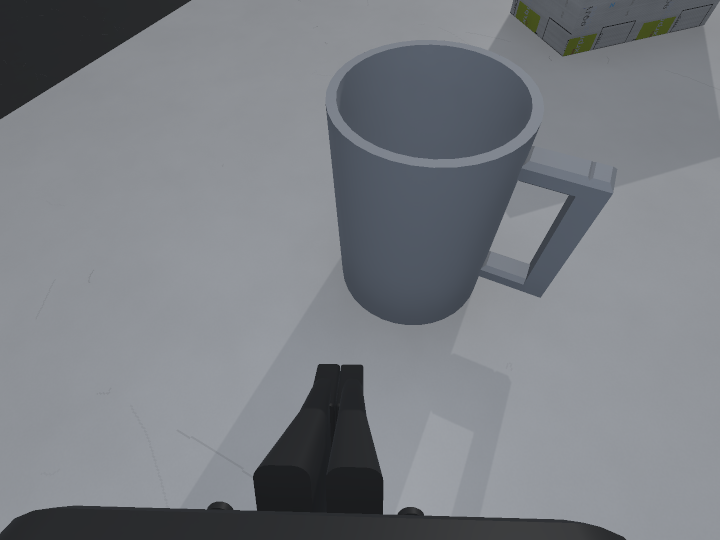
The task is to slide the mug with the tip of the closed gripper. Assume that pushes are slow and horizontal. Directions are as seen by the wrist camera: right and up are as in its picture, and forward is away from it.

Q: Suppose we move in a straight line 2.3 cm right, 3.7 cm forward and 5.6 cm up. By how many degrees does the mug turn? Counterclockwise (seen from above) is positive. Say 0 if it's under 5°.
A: -7

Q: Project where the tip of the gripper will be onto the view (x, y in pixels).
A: [401, 227]

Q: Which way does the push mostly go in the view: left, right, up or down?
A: up

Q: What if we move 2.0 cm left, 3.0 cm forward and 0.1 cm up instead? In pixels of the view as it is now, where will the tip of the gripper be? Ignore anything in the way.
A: [294, 363]

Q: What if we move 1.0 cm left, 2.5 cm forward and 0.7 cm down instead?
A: [318, 386]
